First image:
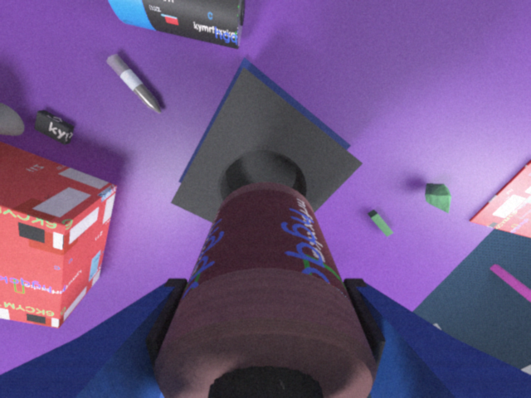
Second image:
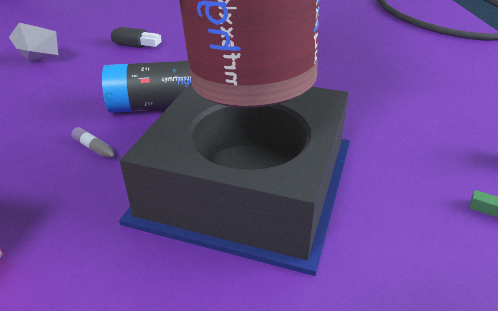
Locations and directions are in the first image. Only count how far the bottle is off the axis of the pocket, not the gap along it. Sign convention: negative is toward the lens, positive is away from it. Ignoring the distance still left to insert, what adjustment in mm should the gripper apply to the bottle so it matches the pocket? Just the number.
-4.1
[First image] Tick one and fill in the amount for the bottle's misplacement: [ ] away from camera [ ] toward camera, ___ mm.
Away from camera, 4.1 mm
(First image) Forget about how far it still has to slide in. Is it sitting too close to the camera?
No
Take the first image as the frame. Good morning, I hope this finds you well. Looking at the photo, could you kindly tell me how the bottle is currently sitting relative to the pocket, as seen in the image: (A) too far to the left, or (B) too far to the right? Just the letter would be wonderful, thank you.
B
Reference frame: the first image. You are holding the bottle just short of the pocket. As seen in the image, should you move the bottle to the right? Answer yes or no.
No
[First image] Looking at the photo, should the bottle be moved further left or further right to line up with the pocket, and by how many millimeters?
Further left, 0.8 mm
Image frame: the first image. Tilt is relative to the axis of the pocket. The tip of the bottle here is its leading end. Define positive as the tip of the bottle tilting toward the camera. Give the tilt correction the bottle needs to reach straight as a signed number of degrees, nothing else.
3.9
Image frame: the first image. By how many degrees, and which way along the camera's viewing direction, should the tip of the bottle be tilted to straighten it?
3.9° toward the camera
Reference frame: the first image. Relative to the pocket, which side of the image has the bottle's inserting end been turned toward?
Right
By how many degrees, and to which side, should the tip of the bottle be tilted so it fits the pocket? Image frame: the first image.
2.2° to the left
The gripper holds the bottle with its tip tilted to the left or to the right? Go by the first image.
The tip is tilted to the right.
